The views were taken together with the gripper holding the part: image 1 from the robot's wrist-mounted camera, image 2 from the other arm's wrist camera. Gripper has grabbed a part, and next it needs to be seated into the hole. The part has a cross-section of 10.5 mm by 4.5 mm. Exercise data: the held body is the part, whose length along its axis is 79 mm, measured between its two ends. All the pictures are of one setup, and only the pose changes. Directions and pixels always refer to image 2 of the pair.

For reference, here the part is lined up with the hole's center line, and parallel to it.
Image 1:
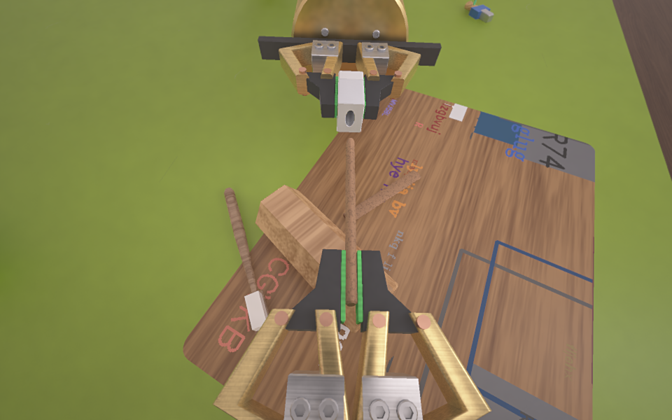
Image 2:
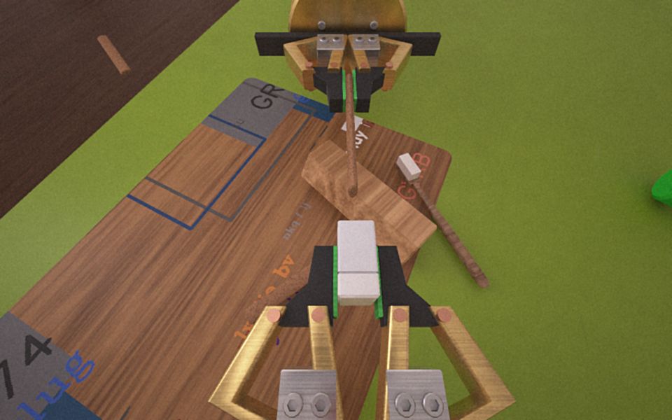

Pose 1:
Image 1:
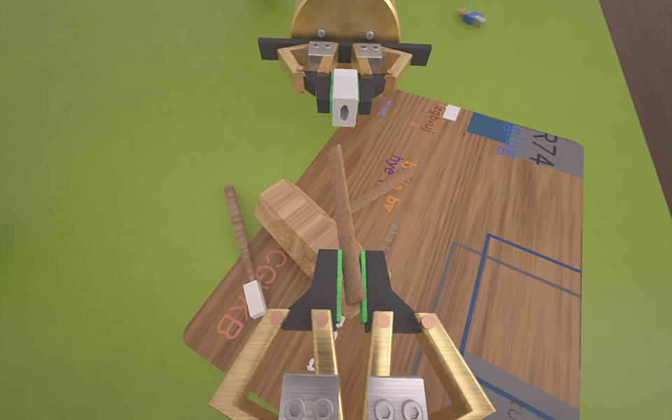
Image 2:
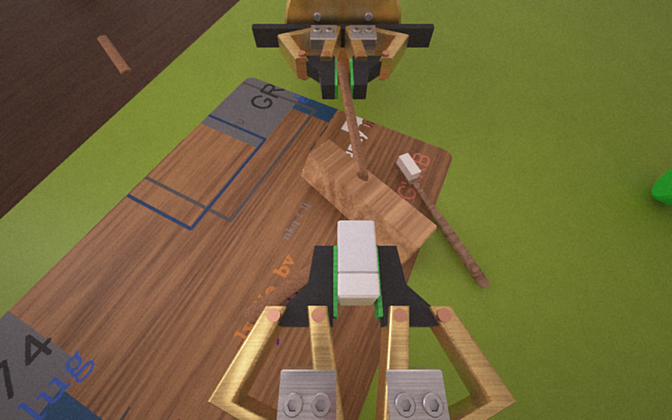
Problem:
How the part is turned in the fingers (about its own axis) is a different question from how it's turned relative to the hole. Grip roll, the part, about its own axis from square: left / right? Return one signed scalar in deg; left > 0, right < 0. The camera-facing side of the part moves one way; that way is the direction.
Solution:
28.7
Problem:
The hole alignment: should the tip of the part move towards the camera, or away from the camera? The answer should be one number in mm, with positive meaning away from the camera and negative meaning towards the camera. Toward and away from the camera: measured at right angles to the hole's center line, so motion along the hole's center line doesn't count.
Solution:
-2
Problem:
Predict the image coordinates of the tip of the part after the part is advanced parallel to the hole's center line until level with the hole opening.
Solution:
(366, 231)
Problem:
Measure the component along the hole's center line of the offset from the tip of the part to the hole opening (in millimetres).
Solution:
28

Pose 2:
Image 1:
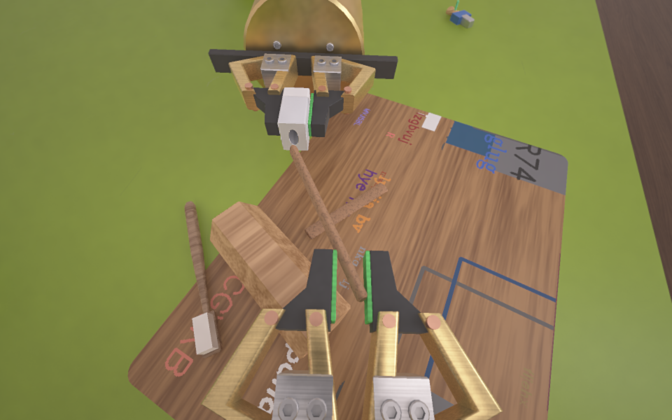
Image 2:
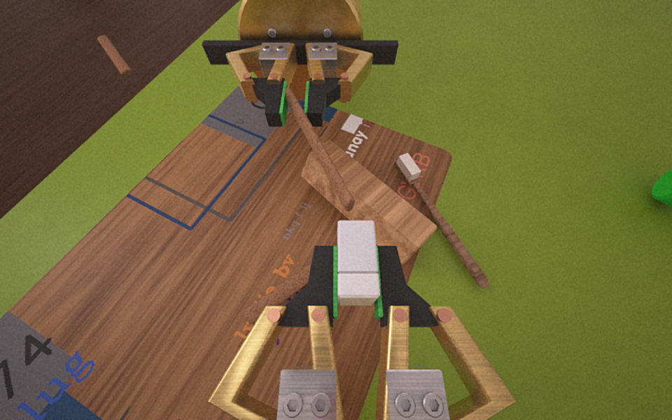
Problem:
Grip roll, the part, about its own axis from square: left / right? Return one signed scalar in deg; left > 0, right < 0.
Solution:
-4.7
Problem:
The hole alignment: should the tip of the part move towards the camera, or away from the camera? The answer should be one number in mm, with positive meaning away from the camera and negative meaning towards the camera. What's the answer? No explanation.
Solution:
2
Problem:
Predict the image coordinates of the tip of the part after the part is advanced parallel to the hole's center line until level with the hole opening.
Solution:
(351, 229)
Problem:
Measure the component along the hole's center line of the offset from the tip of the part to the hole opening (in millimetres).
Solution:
11

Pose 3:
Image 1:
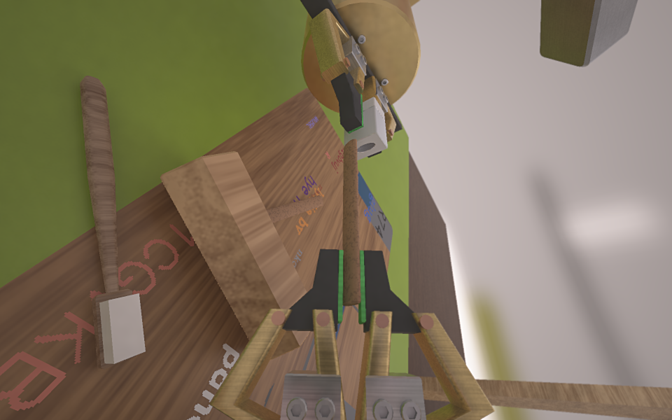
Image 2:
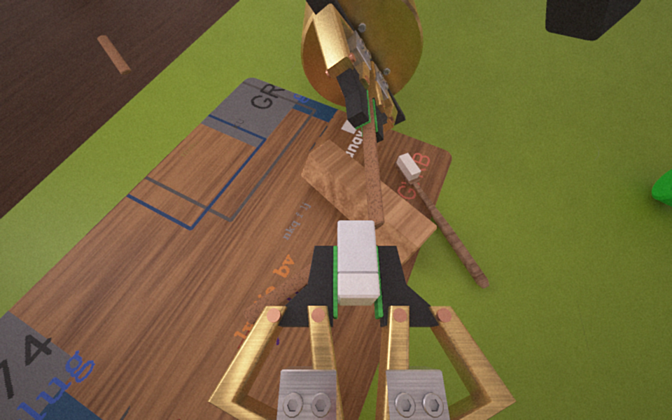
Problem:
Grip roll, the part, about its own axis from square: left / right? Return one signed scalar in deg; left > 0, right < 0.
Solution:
29.7
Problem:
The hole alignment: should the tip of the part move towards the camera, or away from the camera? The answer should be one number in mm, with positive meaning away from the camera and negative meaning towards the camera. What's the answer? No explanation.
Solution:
-5
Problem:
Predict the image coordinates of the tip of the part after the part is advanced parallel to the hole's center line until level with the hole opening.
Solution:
(377, 234)
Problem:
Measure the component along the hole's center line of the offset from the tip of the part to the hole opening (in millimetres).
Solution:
4

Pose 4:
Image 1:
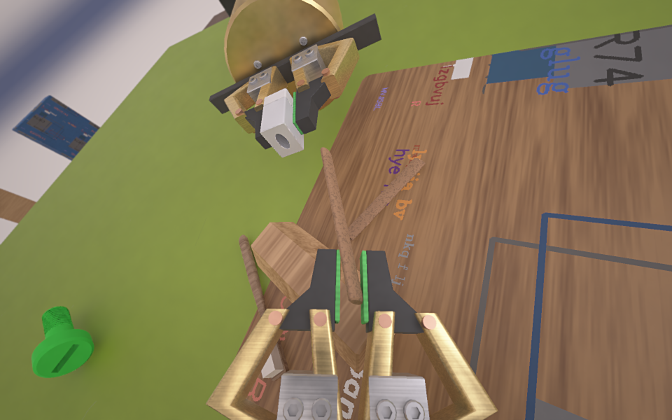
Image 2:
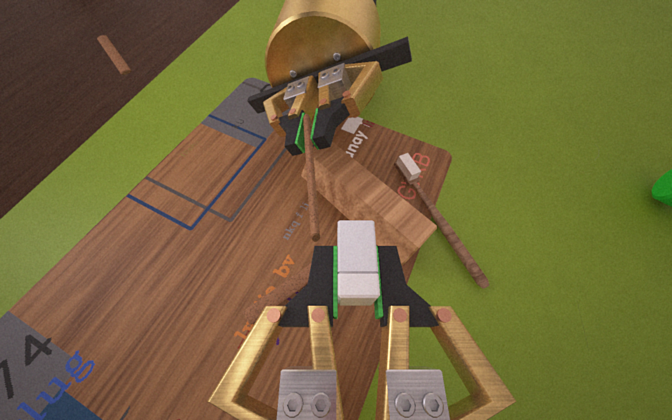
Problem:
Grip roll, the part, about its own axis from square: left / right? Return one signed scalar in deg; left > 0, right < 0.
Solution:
-26.8
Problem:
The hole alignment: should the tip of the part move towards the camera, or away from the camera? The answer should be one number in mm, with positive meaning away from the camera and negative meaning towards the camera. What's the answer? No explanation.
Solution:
-15
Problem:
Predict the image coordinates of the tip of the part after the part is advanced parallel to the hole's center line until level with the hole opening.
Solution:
(315, 243)
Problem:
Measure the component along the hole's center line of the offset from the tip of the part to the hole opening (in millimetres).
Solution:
2

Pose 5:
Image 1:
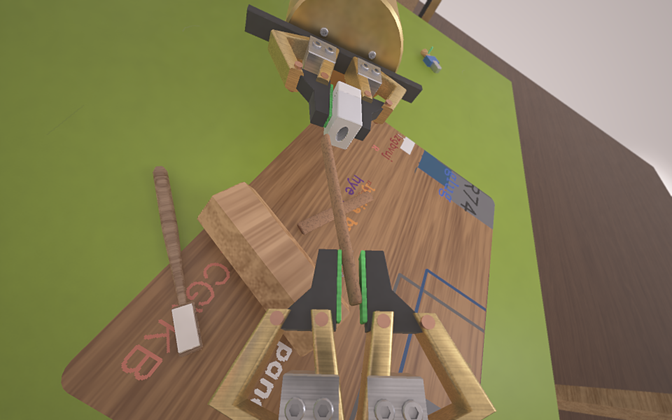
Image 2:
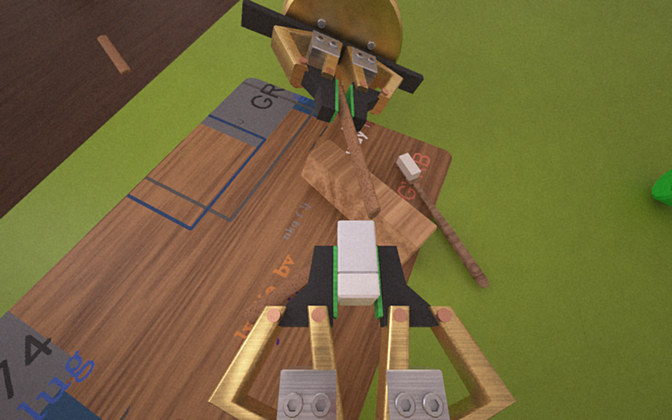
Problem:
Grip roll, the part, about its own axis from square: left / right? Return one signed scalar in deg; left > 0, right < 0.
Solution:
8.9
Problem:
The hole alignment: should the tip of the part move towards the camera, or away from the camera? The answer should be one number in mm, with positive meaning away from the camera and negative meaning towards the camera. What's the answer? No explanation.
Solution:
-1
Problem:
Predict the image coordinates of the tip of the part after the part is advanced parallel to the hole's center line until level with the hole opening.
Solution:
(376, 230)
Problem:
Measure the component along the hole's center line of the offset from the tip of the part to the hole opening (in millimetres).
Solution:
8
